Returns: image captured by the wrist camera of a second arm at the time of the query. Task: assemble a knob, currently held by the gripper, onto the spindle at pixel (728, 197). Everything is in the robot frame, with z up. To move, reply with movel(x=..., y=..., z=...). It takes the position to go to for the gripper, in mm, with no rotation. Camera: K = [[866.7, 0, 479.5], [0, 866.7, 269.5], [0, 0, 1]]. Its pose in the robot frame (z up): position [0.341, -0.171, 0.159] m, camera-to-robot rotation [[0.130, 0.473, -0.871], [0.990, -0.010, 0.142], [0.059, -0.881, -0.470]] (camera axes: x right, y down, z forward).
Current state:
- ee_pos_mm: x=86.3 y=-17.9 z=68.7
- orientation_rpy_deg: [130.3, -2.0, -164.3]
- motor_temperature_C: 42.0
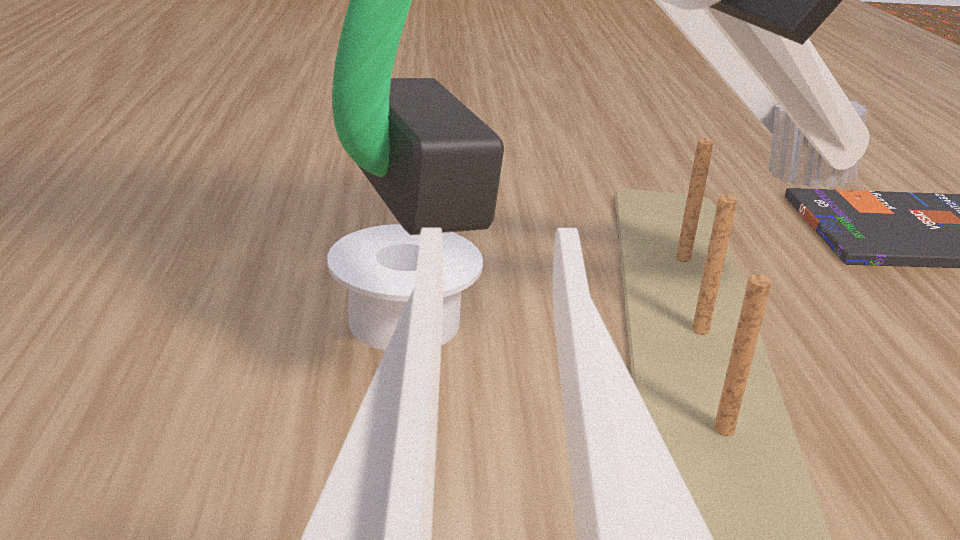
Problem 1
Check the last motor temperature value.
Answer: 42.0 C
